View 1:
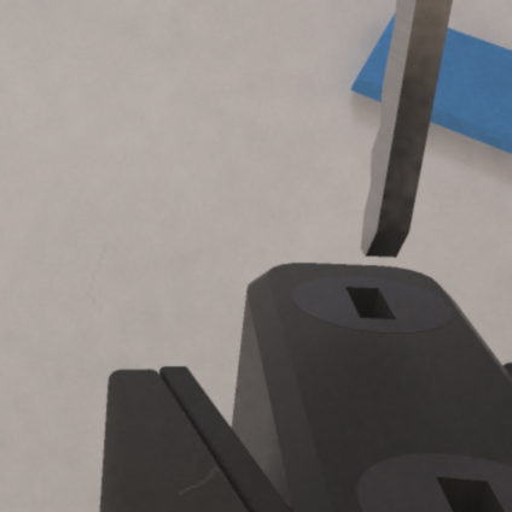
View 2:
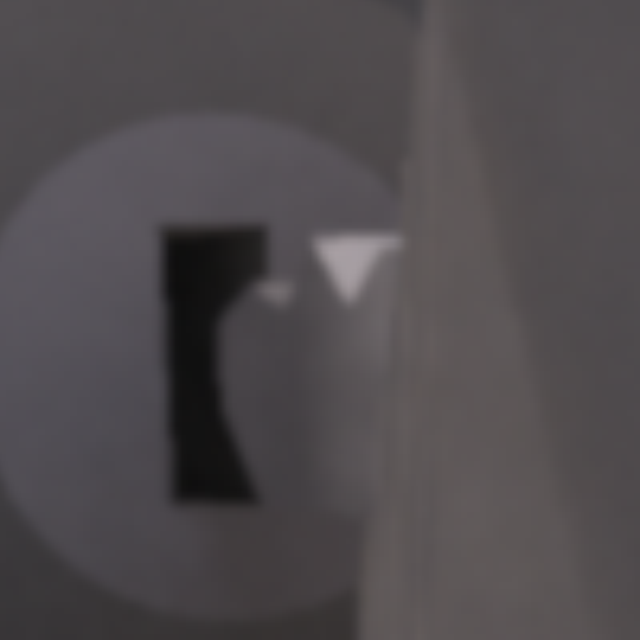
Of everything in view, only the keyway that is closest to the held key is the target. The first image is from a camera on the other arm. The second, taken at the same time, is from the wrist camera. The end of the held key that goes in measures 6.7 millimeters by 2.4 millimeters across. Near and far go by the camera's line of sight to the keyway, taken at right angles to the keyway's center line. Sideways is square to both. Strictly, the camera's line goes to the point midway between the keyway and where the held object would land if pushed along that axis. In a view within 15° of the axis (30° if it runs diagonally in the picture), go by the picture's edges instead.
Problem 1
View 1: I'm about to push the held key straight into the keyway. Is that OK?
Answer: Yes. It's lined up and straight, so slide it straight in.
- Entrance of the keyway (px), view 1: (369, 303)
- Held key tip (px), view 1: (378, 252)
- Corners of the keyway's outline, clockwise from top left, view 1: (345, 287), (378, 288), (396, 320), (359, 318)
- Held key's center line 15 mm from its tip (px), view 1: (409, 71)
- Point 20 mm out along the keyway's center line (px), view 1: (410, 66)
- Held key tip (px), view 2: (270, 363)
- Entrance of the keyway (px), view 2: (218, 364)
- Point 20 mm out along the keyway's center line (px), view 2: (477, 359)
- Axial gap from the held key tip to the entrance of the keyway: 4.6 mm
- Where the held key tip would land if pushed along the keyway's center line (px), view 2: (218, 364)
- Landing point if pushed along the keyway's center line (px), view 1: (369, 303)
